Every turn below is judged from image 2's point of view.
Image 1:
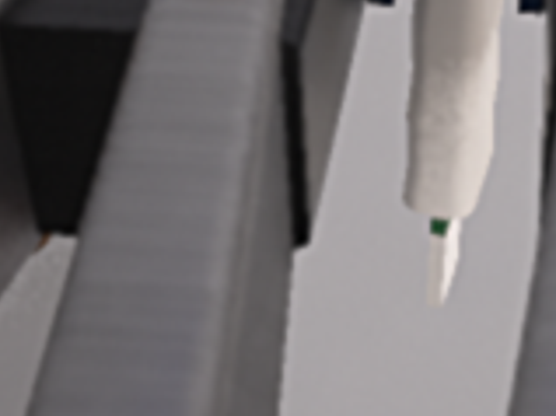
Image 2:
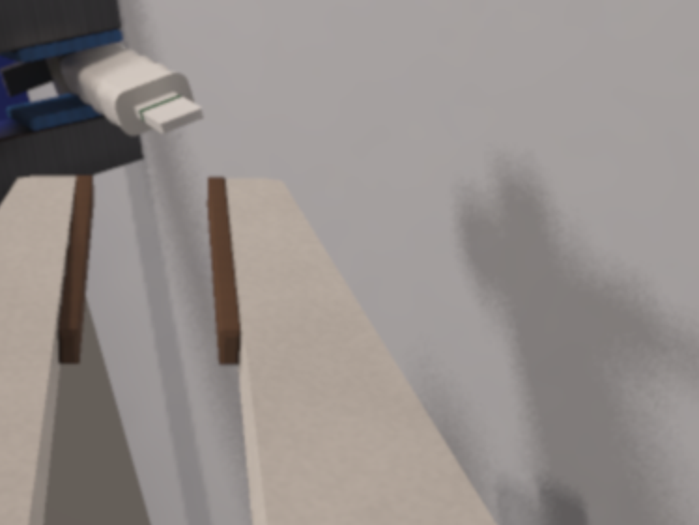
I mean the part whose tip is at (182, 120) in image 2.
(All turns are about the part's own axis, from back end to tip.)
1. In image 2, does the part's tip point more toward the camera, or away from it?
toward

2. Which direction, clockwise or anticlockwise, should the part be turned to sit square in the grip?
clockwise
